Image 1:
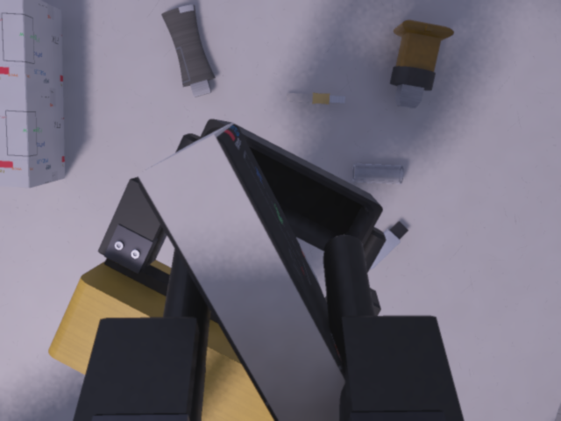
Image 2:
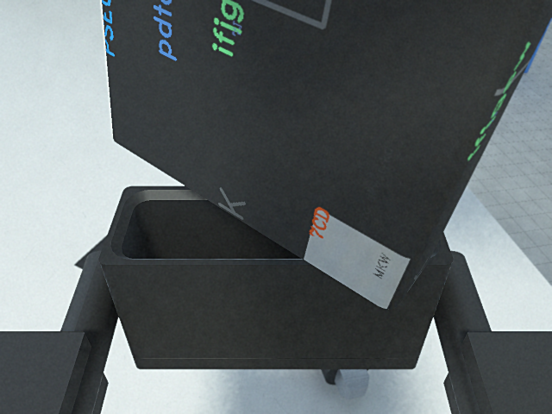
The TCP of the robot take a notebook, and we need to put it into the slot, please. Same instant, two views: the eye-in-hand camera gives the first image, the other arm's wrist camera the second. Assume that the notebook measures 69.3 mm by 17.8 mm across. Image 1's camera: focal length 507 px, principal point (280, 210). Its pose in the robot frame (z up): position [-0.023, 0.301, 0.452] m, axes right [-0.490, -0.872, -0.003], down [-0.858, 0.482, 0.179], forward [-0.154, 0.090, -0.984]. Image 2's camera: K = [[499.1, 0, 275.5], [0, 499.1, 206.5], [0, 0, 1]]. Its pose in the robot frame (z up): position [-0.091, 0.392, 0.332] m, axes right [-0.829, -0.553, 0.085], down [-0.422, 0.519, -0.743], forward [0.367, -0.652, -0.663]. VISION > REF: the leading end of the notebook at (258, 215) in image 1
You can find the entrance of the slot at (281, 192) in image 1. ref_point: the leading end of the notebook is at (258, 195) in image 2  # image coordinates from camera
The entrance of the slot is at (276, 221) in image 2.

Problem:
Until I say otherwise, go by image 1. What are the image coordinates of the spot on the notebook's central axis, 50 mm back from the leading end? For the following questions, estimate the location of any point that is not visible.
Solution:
(260, 252)
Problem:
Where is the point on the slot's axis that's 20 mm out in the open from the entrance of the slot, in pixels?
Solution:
(277, 198)
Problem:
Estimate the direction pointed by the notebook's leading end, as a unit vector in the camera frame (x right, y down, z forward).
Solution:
[-0.05, -0.19, 0.98]
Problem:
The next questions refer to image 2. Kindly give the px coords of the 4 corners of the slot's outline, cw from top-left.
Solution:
(135, 194), (416, 194), (436, 253), (115, 253)
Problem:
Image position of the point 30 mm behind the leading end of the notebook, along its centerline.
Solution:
(280, 55)
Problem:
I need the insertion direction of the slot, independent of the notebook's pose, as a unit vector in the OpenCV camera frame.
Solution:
[0.00, 0.75, 0.67]
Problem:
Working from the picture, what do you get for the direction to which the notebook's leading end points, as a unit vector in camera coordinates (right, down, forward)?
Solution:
[-0.14, 0.75, 0.65]
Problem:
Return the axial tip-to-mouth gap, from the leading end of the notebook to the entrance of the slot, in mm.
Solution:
16.7 mm
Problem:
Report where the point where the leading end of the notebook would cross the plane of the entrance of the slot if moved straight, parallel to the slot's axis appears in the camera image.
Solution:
(260, 251)
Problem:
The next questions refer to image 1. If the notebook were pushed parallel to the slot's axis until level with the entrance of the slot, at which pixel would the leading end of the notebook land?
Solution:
(263, 209)
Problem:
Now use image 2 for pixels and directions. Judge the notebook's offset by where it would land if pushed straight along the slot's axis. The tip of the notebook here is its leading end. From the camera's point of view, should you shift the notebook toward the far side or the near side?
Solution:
The far side
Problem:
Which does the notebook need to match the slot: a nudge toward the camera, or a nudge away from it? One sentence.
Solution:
It needs a nudge away from the camera.
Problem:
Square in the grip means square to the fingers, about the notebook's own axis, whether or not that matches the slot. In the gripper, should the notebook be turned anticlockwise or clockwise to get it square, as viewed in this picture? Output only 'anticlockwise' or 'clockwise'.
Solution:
clockwise
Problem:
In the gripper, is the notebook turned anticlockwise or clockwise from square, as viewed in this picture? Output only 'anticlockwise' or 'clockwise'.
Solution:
anticlockwise
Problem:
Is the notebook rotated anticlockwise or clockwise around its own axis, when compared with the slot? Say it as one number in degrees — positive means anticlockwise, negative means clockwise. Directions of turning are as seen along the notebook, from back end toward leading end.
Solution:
-36
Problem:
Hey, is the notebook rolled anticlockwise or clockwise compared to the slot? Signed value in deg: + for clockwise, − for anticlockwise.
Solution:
36
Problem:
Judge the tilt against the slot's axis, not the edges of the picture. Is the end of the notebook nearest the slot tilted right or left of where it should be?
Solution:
left
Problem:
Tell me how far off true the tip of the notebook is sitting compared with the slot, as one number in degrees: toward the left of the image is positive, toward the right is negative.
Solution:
8°
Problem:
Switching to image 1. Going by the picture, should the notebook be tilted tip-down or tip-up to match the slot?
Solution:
tip-down
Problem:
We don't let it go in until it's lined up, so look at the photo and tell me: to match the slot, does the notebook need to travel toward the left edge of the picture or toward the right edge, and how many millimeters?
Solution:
Toward the right edge, 7.5 mm
